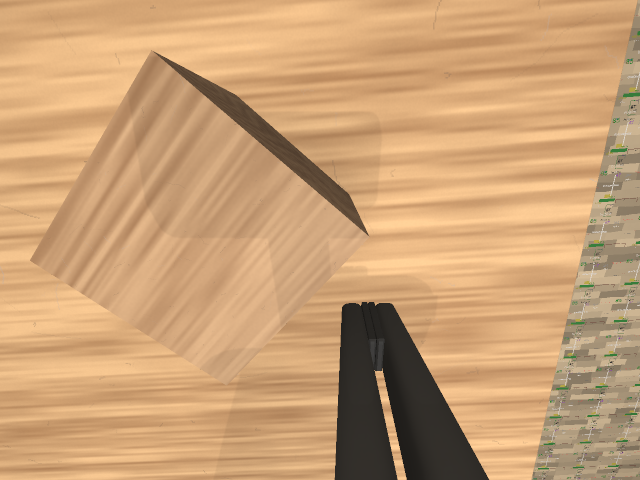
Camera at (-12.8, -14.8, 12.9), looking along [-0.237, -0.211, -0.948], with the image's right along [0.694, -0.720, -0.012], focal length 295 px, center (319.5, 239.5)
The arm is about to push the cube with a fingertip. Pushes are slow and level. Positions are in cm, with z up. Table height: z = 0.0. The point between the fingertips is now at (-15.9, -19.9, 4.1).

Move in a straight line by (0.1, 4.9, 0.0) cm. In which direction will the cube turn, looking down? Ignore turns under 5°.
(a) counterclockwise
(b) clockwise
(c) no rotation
a
